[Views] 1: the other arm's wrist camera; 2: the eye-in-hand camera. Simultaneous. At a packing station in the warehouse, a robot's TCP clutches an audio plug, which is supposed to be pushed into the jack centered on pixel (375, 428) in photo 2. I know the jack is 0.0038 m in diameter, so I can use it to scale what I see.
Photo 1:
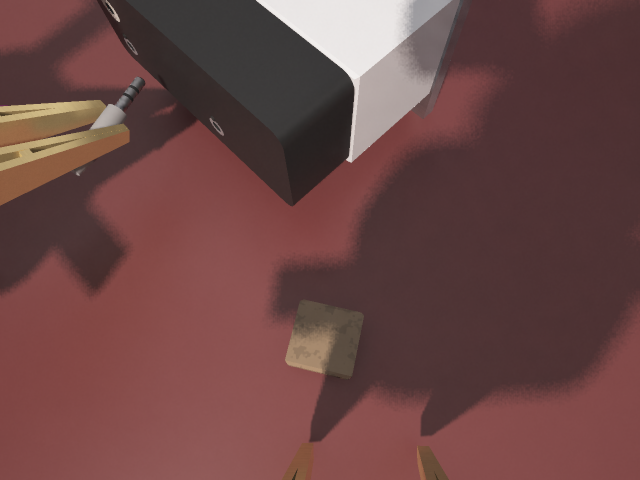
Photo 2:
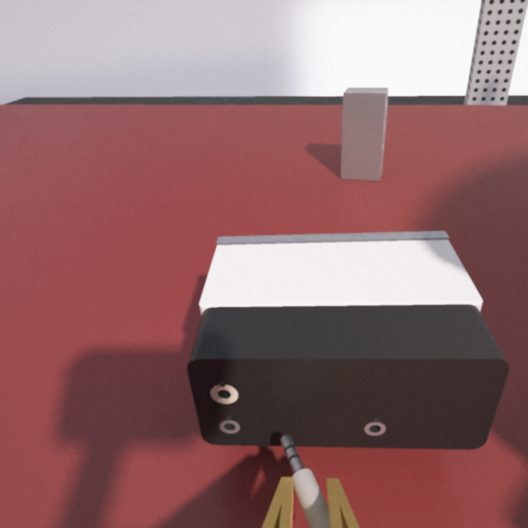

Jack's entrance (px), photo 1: (216, 126)
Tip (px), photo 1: (141, 79)
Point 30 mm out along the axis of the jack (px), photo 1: (142, 184)
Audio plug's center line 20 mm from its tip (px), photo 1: (107, 125)
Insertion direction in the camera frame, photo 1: [0.71, -0.66, 0.23]
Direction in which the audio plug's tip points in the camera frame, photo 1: [0.40, -0.85, 0.34]
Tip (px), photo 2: (285, 437)
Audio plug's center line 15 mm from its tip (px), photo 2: (303, 479)
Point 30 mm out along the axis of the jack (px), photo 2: (390, 523)
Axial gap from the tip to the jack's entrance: 7 mm
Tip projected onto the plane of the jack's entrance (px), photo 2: (285, 419)
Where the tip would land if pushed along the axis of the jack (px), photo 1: (158, 67)
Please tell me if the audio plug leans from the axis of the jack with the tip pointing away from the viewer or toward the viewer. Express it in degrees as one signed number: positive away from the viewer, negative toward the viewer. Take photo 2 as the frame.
0
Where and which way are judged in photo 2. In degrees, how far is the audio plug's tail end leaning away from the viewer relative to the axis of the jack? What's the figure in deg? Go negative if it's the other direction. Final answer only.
0
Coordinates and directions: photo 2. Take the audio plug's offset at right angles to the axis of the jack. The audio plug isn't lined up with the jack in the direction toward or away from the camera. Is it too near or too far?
Too near
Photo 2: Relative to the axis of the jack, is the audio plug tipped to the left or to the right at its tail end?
Right
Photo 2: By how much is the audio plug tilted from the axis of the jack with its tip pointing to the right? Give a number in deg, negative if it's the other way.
-22
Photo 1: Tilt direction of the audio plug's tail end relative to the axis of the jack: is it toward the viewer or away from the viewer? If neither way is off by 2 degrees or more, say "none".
Toward
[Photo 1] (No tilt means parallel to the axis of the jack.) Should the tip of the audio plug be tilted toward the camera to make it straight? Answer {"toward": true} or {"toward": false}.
{"toward": true}
